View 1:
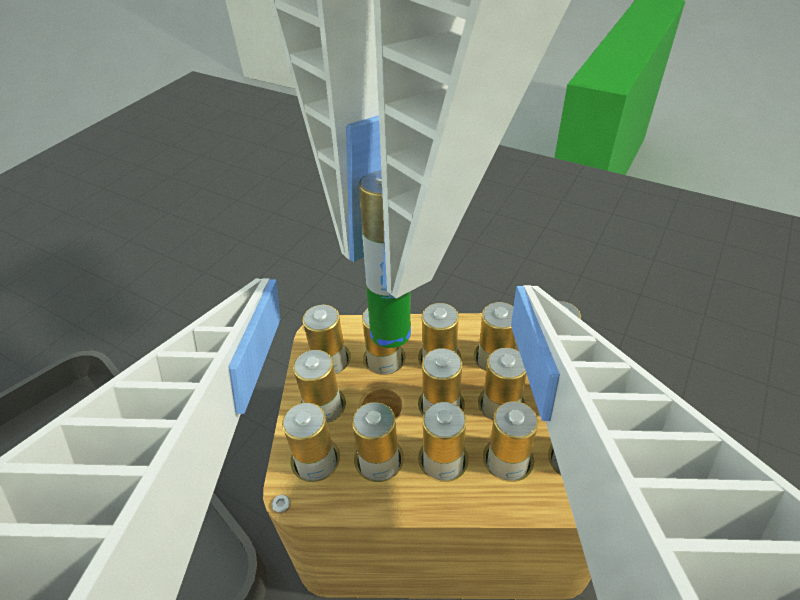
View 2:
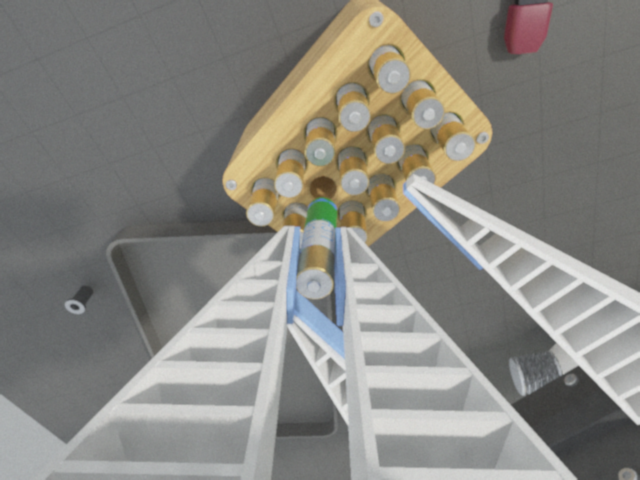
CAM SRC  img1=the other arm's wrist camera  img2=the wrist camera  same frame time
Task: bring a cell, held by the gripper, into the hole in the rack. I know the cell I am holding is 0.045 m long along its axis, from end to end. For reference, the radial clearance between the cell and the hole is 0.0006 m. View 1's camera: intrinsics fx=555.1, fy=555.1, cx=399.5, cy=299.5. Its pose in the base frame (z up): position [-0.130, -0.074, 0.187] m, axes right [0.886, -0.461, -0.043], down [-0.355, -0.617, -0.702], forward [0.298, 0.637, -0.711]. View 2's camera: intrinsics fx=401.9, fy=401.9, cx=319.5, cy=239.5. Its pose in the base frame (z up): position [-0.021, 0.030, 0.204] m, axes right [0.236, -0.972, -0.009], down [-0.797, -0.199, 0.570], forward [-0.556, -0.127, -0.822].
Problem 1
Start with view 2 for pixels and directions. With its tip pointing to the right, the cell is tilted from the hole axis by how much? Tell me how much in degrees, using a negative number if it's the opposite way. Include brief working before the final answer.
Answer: Tip at x=322, y=210
30 mm back along its center line: x=317, y=255
If it were straight, that would be at x=322, y=261
The difference has a component of 4.8 px to the left
At about 3.38 px/mm, that's 4.8 / 3.38 = 1.4 mm
Its back end leans asin(1.4 / 30) = 3° that way, so its tip points to the right
So: 3

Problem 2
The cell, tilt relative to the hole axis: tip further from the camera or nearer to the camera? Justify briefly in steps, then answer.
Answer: If it were straight, the cell would be seen about 31° from end-on
It's seen about 27° from end-on
Its back end leans 31 - 27 = 4° nearer to the camera, so its tip points further from the camera
So: Further

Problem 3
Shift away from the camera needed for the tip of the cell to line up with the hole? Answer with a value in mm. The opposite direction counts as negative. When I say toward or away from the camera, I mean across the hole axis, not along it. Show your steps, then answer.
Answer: View 2: tip at x=322, y=210, hole at x=323, y=189
View 1: tip at x=390, y=334, hole at x=381, y=404
Let g be the gap along the axis, d the offset away from view 2's camera, and s the offset to the right in view 2
s ≈ -0.2 mm
In view 2 it looks 7.4 mm out along the axis: 0.46 g + 0.89 d = 7.4
In view 1 it looks 17.3 mm out along the axis: 0.56 g - 0.46 d - 0.68 s = 17.3
Solving: g = 26.3 mm, d = -5.3 mm
So: 5.3

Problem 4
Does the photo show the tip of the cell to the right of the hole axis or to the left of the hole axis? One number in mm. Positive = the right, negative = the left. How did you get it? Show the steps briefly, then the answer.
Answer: Tip at x=322, y=210, hole at x=323, y=189
Gap along the axis ≈ 26.0 mm
Pushed straight in, it lands at x=322, y=178
Its miss has a component of 0.5 px to the left
Scale that way ≈ 2.4 px/mm
Offset = 0.5 / 2.4 = 0.2 mm
So: -0.2
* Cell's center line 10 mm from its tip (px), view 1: x=389, y=305
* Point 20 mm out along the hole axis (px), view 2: x=322, y=214
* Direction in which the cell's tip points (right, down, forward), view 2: [0.06, -0.51, 0.86]
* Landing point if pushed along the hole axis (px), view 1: x=395, y=393

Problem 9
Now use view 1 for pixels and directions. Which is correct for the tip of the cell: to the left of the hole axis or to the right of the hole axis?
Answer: Right

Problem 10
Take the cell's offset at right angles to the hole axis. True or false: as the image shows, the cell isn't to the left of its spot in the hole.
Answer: True
